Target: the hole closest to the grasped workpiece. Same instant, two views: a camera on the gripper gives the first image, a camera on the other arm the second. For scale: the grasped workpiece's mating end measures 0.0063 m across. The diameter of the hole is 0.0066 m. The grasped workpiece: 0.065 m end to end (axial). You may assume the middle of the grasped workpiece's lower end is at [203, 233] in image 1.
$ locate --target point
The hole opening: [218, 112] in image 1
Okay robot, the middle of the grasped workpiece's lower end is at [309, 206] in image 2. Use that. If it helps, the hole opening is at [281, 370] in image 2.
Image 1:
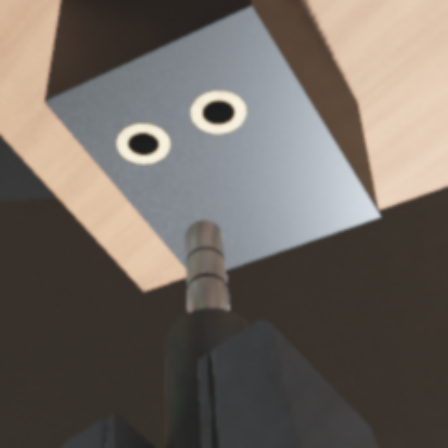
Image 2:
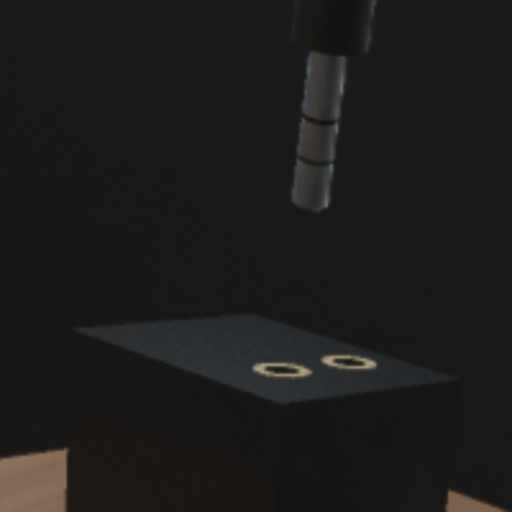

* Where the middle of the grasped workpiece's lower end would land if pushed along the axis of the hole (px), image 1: [201, 117]
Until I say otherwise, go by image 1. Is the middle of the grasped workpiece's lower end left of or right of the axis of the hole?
Left
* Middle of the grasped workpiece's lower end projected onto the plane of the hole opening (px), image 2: [297, 369]
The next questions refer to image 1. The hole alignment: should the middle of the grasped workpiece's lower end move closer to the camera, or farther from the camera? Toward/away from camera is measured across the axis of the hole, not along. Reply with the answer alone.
Closer
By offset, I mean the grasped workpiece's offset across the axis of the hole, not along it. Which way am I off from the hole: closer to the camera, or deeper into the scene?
Deeper into the scene.
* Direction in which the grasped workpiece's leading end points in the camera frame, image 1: [0.04, -0.49, 0.87]
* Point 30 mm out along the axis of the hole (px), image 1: [222, 228]
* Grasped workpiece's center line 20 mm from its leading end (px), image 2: [322, 99]
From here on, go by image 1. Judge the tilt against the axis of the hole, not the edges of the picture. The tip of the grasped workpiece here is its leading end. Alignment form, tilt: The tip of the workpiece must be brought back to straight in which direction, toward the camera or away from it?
The tip must be brought back 15.6° toward the camera.
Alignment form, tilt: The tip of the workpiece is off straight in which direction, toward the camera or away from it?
The tip is off straight by 15.6° away from the camera.
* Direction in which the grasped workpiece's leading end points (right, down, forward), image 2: [-0.19, 0.84, 0.51]
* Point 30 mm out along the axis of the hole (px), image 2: [293, 206]
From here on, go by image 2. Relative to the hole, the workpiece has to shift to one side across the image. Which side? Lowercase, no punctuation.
left
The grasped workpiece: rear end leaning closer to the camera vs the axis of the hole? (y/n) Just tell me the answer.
Yes
